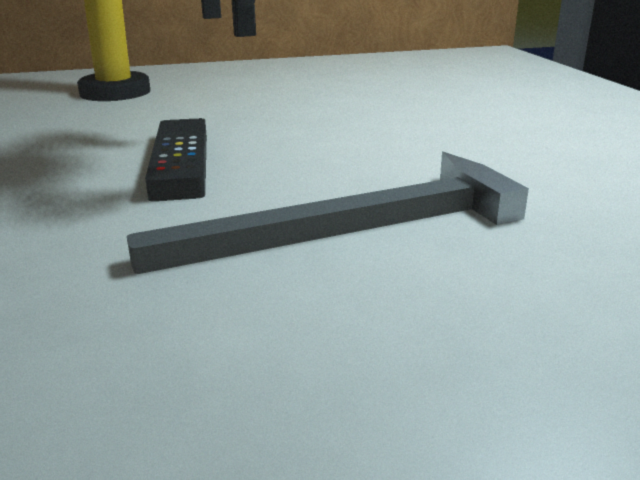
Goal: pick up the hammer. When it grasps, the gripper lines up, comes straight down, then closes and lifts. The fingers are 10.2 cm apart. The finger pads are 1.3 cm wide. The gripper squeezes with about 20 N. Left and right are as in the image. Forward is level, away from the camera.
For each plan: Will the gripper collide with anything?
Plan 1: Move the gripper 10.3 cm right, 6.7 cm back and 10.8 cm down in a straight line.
Yes.
